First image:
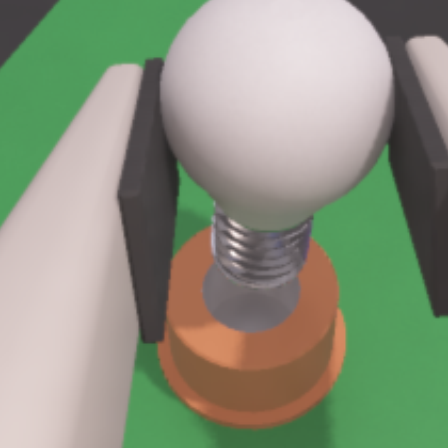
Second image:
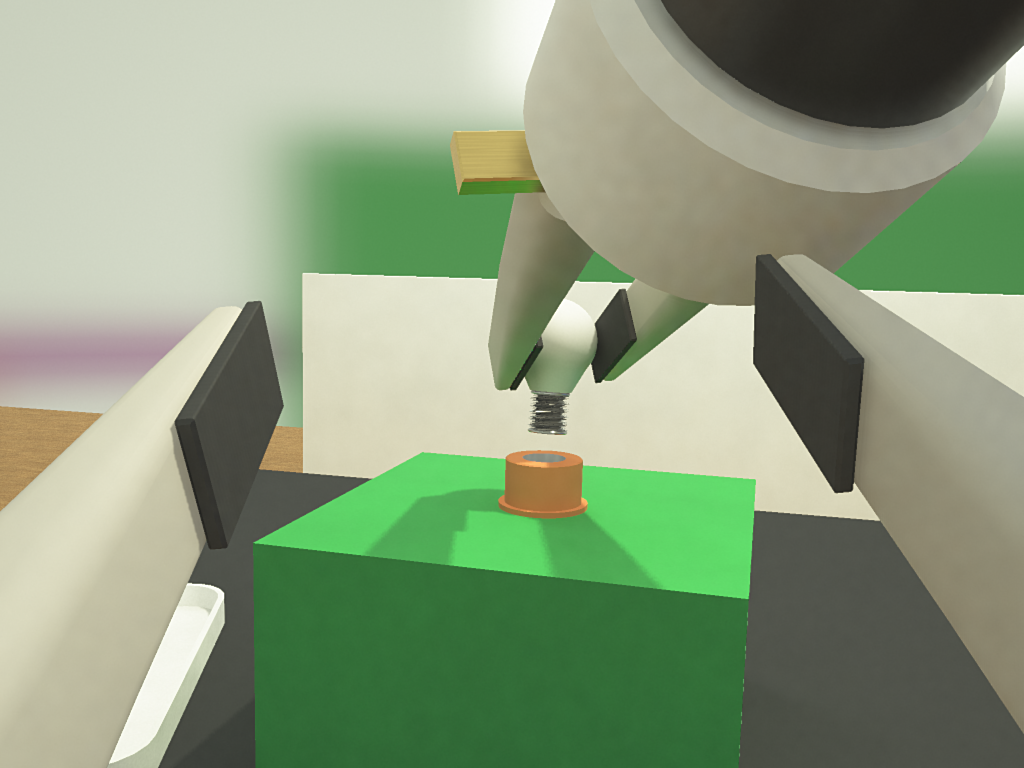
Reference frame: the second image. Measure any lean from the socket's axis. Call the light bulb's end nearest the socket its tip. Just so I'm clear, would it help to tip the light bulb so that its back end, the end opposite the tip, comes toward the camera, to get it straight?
Yes
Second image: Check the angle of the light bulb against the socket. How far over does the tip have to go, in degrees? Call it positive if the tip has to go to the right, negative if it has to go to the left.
+3°
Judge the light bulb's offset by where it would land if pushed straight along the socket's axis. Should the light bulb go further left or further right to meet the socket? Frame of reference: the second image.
left
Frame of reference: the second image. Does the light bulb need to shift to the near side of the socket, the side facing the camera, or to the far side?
near
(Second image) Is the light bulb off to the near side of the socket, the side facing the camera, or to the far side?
far
